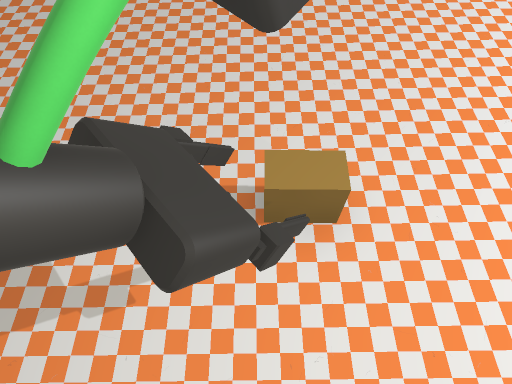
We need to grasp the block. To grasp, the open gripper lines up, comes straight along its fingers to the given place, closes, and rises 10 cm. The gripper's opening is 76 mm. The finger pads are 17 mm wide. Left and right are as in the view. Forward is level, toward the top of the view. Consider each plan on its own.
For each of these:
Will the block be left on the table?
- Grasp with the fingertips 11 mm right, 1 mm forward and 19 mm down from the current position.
Yes.
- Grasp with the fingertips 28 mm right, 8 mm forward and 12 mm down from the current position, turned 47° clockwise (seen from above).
No.
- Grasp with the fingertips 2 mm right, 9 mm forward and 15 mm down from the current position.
Yes.
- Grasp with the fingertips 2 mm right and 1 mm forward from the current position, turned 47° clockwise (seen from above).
No.
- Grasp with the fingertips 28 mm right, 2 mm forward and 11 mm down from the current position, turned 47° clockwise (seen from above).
No.
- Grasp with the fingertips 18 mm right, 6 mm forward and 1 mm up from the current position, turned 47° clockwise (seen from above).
No.
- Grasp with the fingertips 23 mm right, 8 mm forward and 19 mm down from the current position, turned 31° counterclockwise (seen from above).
Yes.
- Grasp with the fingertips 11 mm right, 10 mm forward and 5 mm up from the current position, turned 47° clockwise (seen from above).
No.
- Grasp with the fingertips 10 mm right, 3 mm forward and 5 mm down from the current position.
Yes.
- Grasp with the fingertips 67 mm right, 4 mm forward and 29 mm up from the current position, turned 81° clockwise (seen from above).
Yes.
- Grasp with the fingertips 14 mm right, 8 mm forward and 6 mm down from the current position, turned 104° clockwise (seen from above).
Yes.
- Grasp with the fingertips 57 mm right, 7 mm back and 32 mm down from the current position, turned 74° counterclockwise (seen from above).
Yes.
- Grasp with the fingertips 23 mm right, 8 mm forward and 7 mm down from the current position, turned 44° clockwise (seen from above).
No.
